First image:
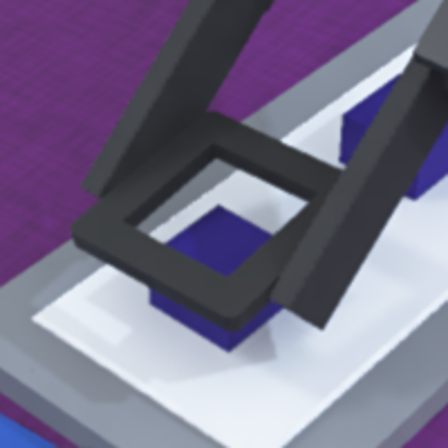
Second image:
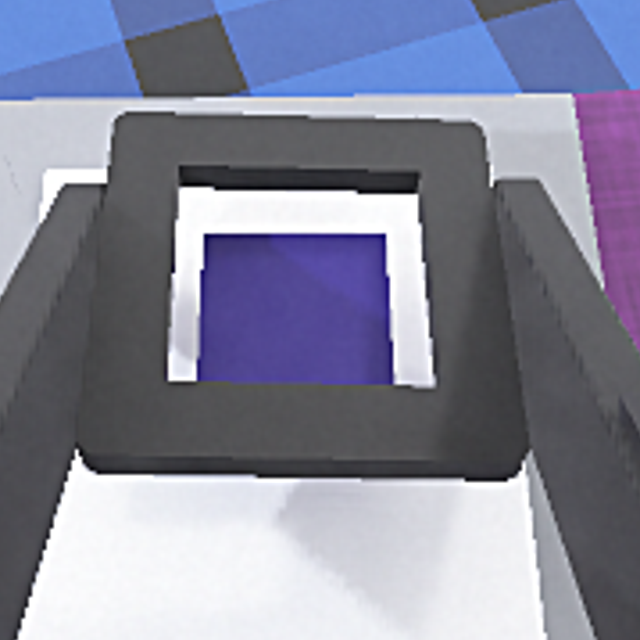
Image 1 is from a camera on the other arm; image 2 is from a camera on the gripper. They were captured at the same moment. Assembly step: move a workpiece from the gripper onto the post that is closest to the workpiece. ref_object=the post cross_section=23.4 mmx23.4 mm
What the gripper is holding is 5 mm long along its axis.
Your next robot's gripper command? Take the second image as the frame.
Tilt the workpiece's tail end 3.5 degrees to the left and 7.4 degrees toward the viewer, pivoting on its leading end. Then guide it straight on.
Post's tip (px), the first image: x=223, y=252
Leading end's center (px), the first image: x=222, y=222
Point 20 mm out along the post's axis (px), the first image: x=223, y=179
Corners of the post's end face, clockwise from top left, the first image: x=146, y=255, x=218, y=203, x=299, y=249, x=229, y=305
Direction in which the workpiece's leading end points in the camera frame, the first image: [0.10, 0.64, 0.76]
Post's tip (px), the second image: x=295, y=316
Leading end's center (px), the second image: x=299, y=291
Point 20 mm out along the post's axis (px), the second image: x=293, y=235
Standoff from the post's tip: 7.7 mm
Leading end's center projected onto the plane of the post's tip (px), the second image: x=300, y=319
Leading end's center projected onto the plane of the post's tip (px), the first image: x=222, y=250

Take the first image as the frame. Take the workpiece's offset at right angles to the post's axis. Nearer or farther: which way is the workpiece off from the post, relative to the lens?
Farther

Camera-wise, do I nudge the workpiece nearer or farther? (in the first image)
nearer
